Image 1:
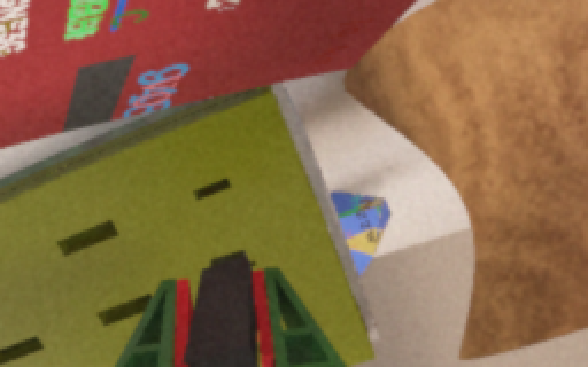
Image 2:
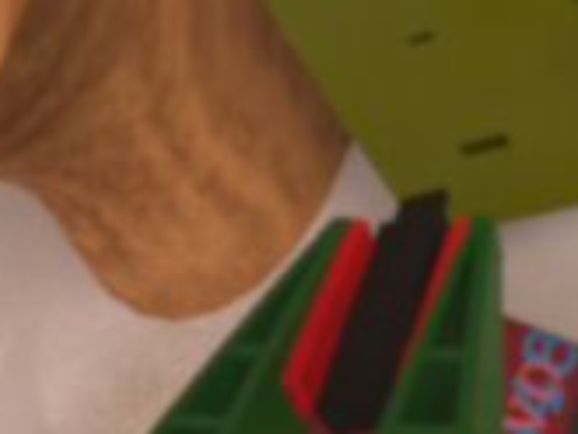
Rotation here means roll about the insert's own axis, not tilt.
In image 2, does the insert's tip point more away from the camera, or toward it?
away
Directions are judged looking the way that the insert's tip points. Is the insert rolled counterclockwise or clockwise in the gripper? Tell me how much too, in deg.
counterclockwise, 13°
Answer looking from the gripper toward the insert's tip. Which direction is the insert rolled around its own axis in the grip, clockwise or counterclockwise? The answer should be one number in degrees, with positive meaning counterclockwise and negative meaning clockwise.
13
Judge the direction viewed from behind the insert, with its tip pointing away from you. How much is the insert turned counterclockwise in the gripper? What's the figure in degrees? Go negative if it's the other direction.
13
